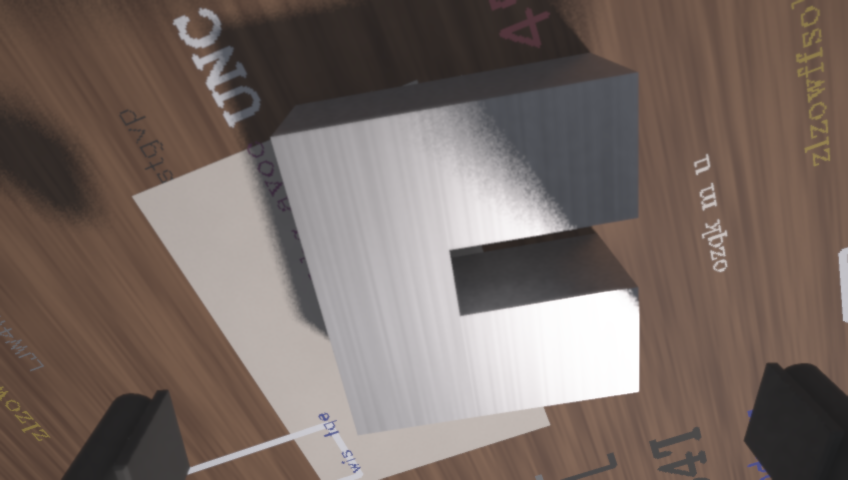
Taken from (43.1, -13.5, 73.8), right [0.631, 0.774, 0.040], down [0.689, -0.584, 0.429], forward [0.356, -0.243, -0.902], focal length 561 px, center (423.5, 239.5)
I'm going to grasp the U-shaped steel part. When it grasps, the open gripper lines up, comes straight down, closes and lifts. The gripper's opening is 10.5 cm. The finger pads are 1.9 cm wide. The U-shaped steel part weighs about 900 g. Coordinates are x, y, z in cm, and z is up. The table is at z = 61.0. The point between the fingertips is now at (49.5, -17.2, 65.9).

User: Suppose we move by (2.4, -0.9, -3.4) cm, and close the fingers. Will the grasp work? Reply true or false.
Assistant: false

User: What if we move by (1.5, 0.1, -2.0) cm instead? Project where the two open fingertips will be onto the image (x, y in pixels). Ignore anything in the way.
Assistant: (268, 398) and (734, 377)
